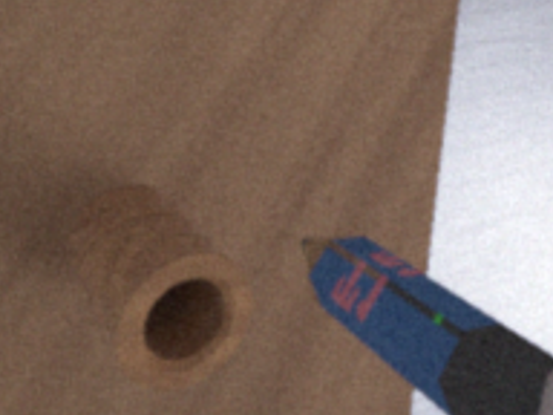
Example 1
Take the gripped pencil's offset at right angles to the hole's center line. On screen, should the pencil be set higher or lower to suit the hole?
lower
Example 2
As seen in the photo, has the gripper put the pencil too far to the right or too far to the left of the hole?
It has put it too far to the right.
